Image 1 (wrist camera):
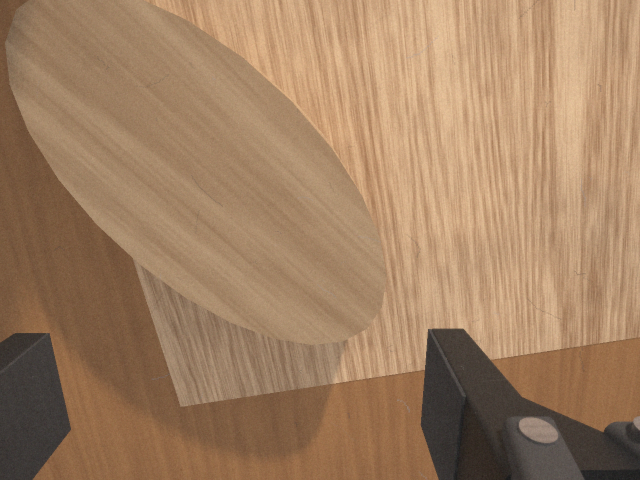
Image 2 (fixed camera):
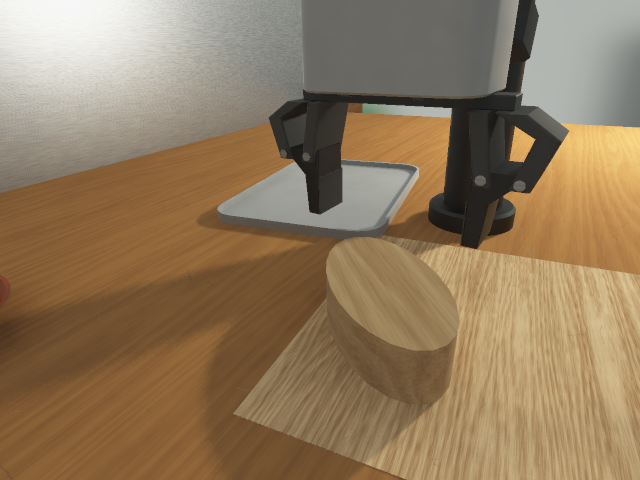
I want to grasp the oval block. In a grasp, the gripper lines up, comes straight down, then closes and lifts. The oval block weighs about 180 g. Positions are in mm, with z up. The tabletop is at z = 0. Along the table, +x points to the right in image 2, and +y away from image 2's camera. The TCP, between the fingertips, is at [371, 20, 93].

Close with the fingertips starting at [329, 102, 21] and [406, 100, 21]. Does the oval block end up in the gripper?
Yes
